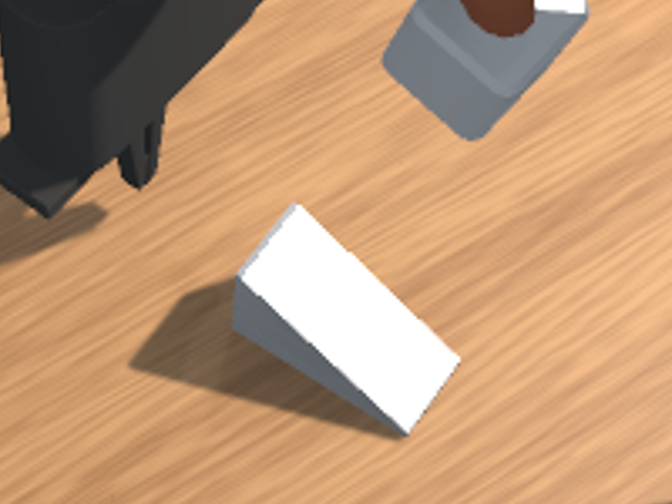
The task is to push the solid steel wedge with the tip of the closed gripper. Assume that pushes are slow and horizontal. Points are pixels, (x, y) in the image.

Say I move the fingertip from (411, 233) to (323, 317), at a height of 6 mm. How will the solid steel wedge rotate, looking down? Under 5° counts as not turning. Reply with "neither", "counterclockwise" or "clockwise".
neither
